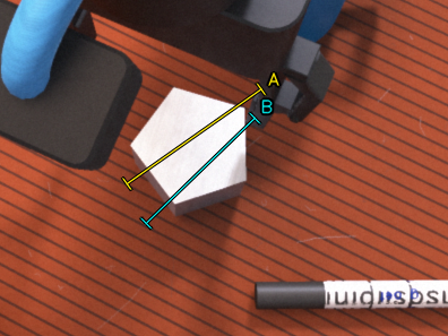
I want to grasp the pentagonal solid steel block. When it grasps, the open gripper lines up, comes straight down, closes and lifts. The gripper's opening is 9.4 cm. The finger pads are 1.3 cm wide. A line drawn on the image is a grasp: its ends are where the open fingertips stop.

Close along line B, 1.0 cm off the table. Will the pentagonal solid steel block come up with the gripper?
Yes.
